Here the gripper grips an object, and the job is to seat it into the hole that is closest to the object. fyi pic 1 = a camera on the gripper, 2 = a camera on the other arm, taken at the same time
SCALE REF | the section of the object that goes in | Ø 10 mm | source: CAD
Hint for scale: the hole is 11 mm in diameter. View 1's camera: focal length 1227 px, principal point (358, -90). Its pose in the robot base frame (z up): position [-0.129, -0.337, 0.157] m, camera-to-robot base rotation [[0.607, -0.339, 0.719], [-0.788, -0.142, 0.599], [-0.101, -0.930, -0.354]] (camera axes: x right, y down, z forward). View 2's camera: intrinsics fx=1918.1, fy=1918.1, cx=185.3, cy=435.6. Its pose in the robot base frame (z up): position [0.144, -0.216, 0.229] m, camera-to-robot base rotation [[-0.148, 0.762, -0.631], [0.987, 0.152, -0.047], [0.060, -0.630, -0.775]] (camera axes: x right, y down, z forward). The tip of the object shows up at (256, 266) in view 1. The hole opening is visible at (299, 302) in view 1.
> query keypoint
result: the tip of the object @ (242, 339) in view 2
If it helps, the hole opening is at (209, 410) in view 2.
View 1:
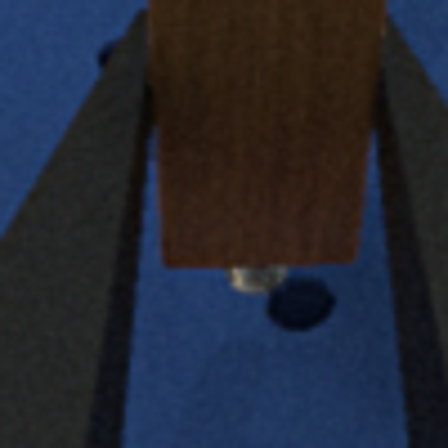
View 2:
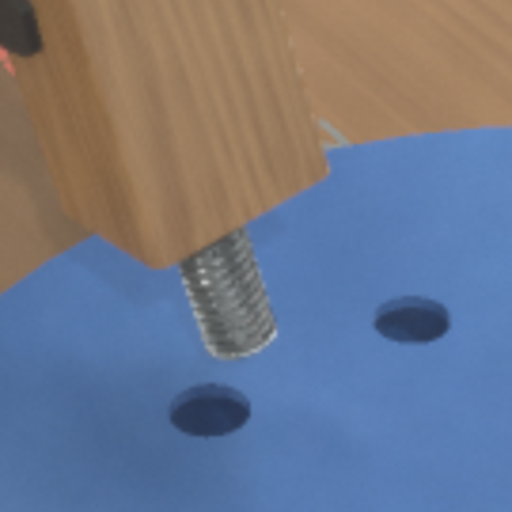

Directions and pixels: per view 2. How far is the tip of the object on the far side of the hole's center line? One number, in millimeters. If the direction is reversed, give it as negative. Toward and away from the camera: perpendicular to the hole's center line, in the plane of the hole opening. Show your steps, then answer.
View 2: tip at (242, 339), hole at (209, 410)
View 1: tip at (256, 266), hole at (299, 302)
Let g be the gap along the axis, d the offset away from view 2's camera, and s the offset to the right in view 2
s ≈ 4.7 mm
In view 2 it looks 8.8 mm out along the axis: 0.77 g + 0.64 d - 0.01 s = 8.8
In view 1 it looks 6.4 mm out along the axis: 0.64 g - 0.61 d + 0.46 s = 6.4
Solving: g = 9.2 mm, d = 2.7 mm
So: +2.7
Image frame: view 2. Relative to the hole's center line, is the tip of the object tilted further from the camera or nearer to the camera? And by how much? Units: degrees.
6° nearer
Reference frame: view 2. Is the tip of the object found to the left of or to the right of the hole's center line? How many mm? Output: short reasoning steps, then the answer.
Tip at (242, 339), hole at (209, 410)
Gap along the axis ≈ 9.2 mm
Pushed straight in, it lands at (244, 394)
Its miss has a component of 35.4 px to the right
Scale that way ≈ 7.56 px/mm
Offset = 35.4 / 7.56 = 4.7 mm
So: 4.7 mm right
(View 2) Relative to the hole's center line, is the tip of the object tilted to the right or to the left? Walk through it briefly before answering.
Tip at (242, 339)
30 mm back along its center line: (176, 138)
If it were straight, that would be at (233, 141)
The difference has a component of 57.0 px to the left
At about 8.31 px/mm, that's 57.0 / 8.31 = 6.9 mm
Its back end leans asin(6.9 / 30) = 13° that way, so its tip points to the right
So: right
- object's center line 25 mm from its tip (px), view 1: (259, 171)
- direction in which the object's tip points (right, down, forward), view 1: [-0.07, 0.72, 0.69]
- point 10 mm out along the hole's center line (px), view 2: (206, 350)
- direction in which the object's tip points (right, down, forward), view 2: [0.28, 0.79, 0.55]
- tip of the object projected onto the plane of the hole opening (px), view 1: (264, 306)
